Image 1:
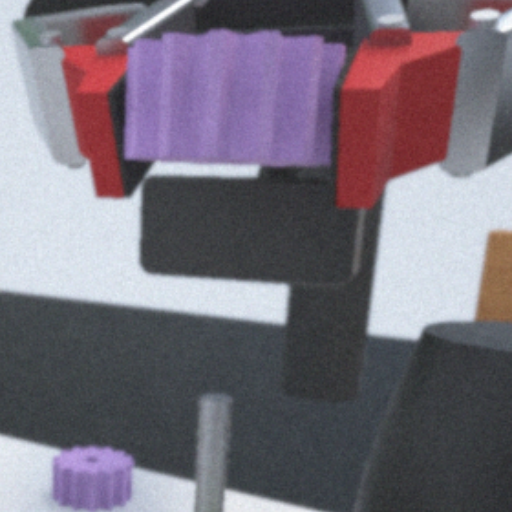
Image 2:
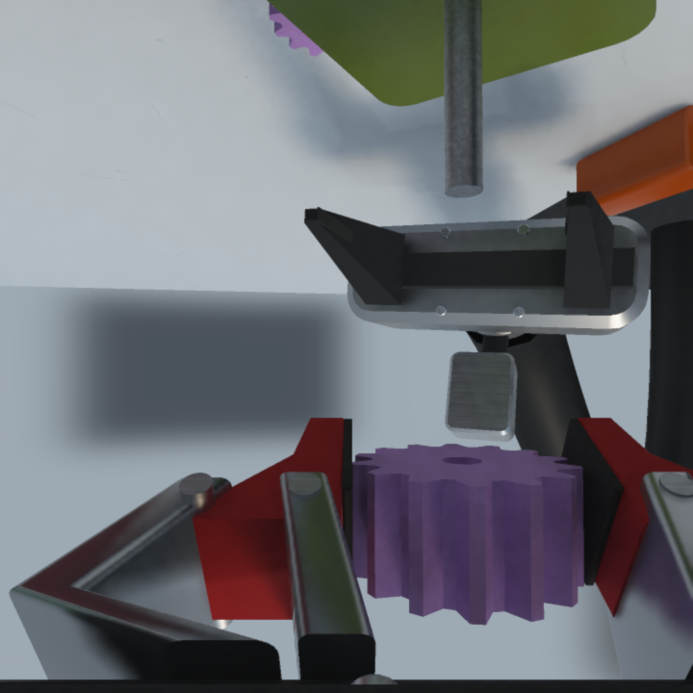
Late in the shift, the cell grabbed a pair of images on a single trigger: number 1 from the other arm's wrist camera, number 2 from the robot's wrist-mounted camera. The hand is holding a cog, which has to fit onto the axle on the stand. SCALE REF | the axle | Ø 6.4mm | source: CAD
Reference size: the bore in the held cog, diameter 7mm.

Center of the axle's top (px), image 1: (216, 397)
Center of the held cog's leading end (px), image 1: (228, 161)
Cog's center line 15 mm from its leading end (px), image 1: (234, 74)
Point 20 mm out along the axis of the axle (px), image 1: (222, 301)
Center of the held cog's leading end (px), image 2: (461, 460)
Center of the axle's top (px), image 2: (463, 191)
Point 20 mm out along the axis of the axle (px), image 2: (464, 308)
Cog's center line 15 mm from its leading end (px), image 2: (462, 546)
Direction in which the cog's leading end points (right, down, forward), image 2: [0.00, -1.00, 0.02]
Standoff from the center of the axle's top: 46.5 mm
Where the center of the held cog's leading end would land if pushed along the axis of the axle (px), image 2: (460, 197)
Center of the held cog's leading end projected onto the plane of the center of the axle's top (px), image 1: (212, 401)
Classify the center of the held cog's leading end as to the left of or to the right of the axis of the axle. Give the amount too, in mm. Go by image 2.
Left, 0.5 mm
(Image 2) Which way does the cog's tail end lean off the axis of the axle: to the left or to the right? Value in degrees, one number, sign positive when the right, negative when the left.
0
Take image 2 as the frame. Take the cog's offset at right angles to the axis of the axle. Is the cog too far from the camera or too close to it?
Too far from the camera, by 2.9 mm.
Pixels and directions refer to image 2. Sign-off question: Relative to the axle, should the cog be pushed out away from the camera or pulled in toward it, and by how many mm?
In toward the camera, 2.9 mm
